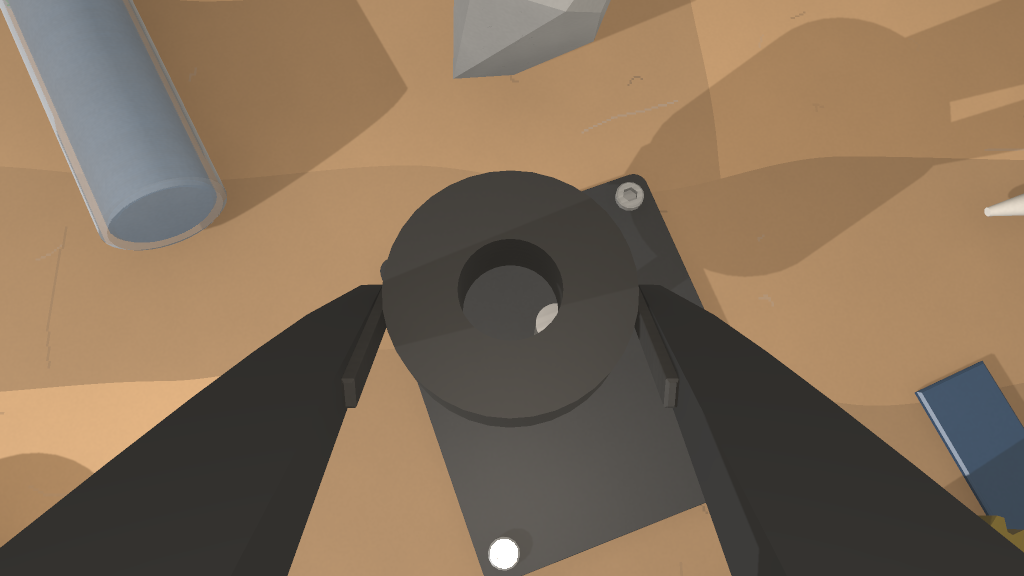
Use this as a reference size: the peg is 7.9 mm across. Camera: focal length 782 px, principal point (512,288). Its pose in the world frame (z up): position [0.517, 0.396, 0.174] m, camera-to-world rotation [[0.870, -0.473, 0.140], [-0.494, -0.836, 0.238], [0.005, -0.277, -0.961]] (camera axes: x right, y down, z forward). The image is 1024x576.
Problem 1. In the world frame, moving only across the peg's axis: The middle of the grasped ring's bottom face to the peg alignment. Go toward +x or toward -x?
+x
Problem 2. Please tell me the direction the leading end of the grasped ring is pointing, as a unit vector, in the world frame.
[0.01, 0.00, -1.00]
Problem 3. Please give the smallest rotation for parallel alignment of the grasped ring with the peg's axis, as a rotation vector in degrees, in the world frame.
[0, 0, 0]
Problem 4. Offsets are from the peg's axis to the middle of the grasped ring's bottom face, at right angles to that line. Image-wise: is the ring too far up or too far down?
Too far up
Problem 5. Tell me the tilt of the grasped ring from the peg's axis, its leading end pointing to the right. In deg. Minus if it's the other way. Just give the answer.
0
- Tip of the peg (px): (556,323)
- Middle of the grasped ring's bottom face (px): (510,310)
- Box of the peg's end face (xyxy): [535, 303, 577, 344]
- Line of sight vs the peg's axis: 14°
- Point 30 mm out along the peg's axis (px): (568,277)
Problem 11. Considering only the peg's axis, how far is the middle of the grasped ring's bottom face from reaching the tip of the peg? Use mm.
Can't tell exactly from nearly end-on: about 0 to 7 mm. A side view would help.
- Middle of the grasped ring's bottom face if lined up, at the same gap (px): (556,323)
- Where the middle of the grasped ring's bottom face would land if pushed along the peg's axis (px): (510,311)
